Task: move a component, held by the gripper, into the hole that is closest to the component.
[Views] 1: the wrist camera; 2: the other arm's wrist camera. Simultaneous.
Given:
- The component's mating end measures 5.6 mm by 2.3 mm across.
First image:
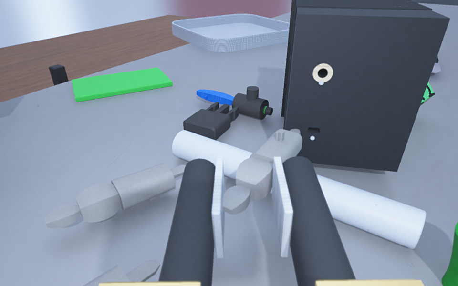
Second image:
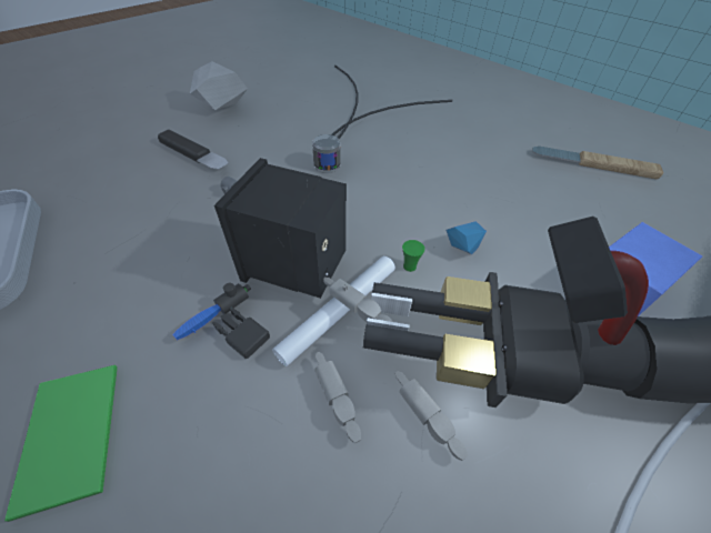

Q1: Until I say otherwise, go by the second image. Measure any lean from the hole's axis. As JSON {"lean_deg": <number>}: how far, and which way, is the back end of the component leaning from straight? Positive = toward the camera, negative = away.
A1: {"lean_deg": 13}
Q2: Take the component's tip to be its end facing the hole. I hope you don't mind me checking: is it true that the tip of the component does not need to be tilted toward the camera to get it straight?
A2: No
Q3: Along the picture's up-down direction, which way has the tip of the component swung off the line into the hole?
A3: Upward
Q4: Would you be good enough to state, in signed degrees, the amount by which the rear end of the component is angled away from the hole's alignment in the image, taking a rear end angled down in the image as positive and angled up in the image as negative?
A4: +17°
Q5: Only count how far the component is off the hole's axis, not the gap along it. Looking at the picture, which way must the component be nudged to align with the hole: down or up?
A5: Up
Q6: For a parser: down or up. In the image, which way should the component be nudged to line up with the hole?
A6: up
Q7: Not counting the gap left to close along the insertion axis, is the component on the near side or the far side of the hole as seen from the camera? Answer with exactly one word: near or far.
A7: near
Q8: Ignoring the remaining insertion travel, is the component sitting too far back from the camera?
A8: No.
